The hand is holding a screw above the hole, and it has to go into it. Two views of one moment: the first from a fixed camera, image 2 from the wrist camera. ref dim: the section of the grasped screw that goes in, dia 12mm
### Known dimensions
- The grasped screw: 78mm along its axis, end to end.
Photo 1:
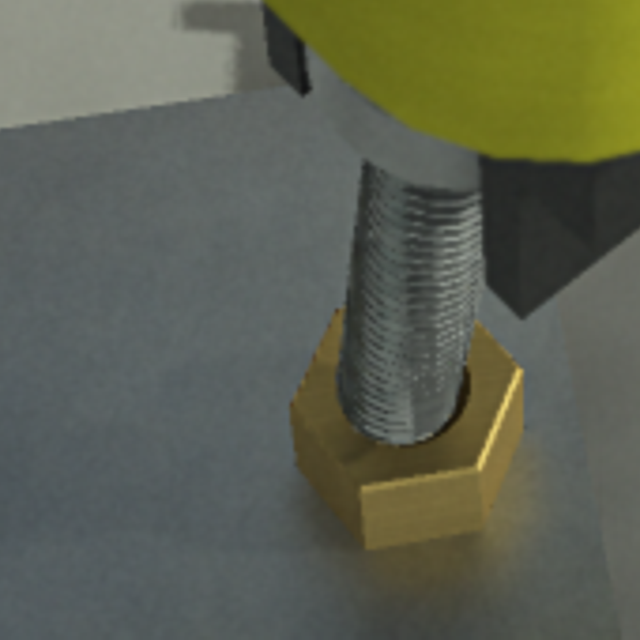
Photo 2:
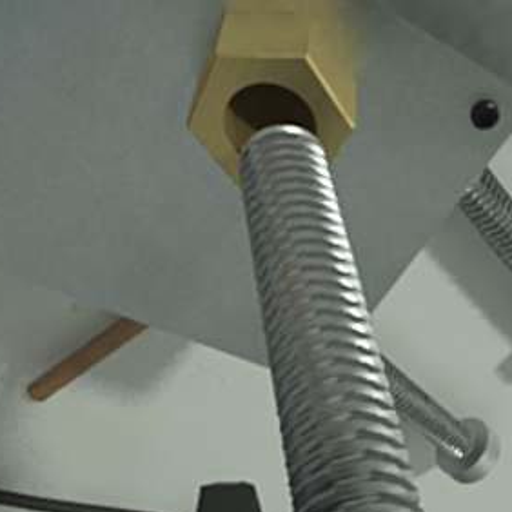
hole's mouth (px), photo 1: (406, 386)
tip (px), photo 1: (397, 386)
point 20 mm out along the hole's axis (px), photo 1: (397, 272)
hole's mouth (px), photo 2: (270, 127)
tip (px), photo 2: (282, 163)
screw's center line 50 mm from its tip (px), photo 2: (348, 469)
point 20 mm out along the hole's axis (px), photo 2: (256, 221)
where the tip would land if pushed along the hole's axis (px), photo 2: (285, 142)
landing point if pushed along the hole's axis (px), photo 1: (399, 412)
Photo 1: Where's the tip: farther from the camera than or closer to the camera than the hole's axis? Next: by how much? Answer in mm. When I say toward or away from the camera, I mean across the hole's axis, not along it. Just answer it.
closer, 2.7 mm
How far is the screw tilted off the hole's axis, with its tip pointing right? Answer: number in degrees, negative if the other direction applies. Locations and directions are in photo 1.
-6
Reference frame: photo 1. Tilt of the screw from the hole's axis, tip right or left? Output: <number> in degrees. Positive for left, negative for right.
+6
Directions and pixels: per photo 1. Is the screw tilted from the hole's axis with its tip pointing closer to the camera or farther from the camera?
farther
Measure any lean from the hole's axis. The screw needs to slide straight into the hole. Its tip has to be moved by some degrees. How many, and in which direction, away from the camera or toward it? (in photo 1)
10 degrees, toward the camera.
